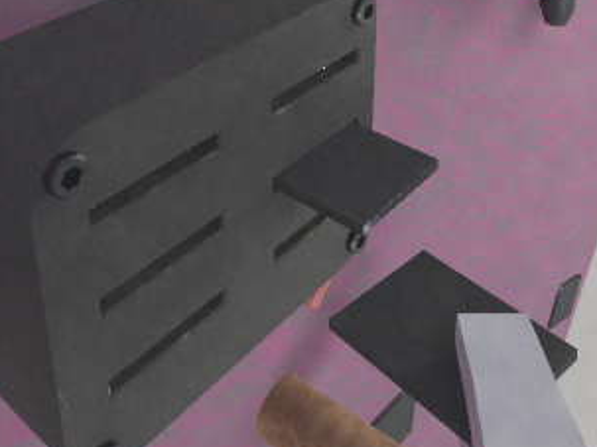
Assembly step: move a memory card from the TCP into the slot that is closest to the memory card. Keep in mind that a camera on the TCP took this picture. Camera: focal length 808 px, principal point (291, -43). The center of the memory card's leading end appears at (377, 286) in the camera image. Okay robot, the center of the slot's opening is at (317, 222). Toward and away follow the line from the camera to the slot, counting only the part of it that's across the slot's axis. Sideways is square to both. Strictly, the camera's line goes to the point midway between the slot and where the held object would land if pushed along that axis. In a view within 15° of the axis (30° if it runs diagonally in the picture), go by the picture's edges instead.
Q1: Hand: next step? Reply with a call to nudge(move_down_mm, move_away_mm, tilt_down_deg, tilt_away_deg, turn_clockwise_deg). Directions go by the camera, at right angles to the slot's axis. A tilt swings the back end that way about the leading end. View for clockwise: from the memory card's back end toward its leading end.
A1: nudge(-4.7, 4.6, -5, 8, 2)
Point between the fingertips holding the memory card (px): (485, 339)
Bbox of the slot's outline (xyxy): [275, 185, 355, 262]
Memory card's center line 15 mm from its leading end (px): (444, 335)
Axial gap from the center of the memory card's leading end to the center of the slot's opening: 19.1 mm
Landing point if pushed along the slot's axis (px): (296, 238)
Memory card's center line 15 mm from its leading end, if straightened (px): (452, 330)
